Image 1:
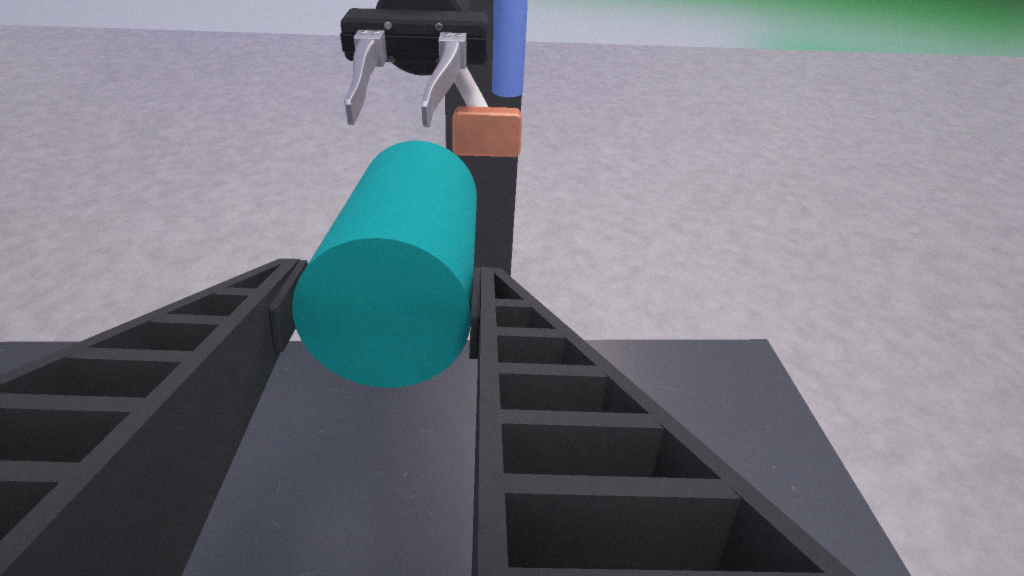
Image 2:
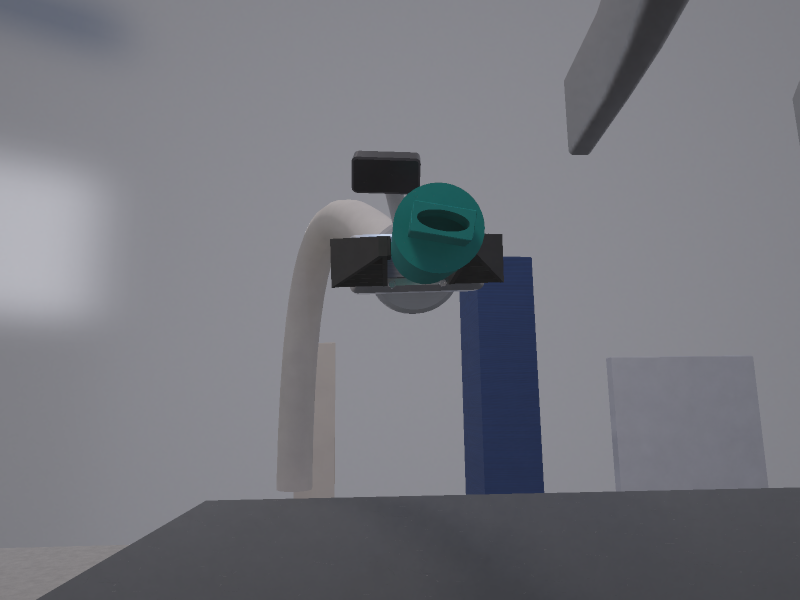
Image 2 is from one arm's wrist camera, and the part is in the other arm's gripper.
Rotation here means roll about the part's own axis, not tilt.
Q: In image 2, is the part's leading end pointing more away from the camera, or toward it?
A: Toward

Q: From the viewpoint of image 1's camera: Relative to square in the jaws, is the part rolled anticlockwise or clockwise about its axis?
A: Anticlockwise

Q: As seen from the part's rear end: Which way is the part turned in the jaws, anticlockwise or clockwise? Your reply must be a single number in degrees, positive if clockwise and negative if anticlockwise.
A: -11

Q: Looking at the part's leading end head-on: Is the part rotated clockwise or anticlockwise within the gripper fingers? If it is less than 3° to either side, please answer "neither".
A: Clockwise

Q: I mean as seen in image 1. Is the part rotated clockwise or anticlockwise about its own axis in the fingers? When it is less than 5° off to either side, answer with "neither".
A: Anticlockwise
